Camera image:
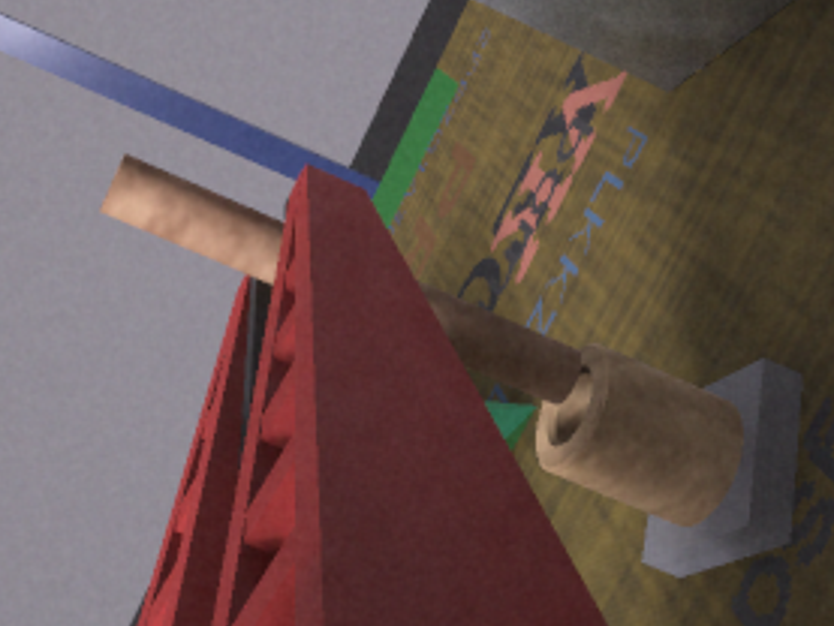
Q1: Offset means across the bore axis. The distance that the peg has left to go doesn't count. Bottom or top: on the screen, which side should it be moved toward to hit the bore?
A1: bottom

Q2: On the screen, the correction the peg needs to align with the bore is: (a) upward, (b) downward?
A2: (b) downward

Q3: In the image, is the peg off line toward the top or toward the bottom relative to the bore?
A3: Toward the top
